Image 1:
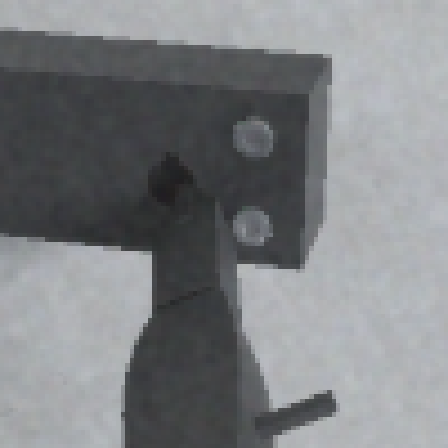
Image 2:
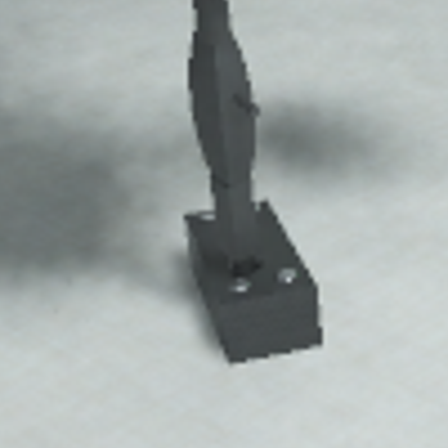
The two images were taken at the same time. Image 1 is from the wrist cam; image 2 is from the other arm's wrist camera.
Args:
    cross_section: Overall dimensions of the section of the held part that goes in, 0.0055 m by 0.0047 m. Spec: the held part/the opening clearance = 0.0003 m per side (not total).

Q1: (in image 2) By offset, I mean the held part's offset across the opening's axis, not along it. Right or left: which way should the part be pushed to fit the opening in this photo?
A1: It should be pushed to the right.
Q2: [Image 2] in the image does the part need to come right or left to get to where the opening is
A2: right
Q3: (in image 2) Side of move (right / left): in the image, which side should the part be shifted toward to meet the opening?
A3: Right
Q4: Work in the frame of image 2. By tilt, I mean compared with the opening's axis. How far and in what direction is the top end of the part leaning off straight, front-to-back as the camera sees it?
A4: 15° toward the camera
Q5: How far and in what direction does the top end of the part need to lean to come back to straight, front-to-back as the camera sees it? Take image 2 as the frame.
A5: 15° away from the camera
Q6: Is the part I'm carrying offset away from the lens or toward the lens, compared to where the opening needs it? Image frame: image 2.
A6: It's offset toward the lens.
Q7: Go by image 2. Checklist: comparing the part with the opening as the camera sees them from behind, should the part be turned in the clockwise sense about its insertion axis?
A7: Yes
